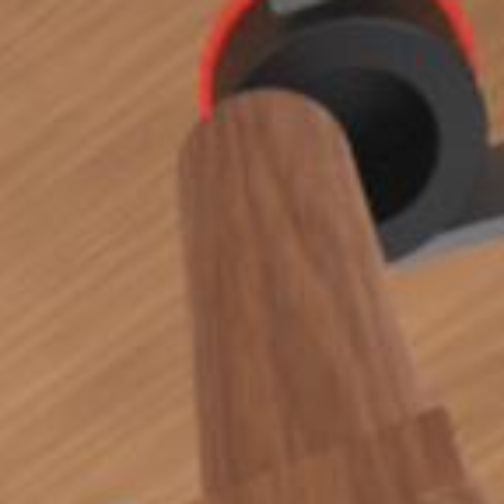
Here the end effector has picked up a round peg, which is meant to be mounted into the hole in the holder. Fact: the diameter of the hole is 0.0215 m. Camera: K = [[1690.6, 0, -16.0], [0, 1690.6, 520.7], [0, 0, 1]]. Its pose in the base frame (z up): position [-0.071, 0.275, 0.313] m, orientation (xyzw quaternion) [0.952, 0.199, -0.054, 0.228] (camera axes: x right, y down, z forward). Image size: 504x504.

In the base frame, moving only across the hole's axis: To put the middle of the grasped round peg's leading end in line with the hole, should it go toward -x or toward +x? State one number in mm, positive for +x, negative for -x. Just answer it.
+9.2

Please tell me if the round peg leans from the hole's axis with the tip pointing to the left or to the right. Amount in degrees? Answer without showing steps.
Left, 2 deg

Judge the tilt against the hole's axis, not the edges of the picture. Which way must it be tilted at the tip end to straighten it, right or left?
right

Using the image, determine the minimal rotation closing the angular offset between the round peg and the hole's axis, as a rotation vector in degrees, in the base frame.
[2, -1, 0]

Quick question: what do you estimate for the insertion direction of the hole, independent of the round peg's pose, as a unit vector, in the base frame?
[-0.17, 0.14, -0.98]

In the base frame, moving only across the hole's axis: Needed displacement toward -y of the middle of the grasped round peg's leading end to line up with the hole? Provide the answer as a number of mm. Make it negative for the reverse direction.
-5.3

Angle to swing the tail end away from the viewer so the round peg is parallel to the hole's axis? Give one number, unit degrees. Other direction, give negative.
+2

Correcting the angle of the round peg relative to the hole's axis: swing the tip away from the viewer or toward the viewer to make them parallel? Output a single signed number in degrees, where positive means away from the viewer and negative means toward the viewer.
-2

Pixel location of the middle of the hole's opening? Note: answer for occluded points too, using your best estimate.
[349, 151]

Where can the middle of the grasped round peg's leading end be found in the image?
[262, 173]

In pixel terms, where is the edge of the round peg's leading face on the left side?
[177, 191]

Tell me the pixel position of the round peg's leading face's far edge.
[276, 250]

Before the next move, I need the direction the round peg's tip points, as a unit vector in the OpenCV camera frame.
[0.06, -0.56, 0.83]

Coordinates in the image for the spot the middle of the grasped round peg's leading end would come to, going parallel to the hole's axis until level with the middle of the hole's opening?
[261, 163]

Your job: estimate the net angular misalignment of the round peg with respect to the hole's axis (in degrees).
2 deg
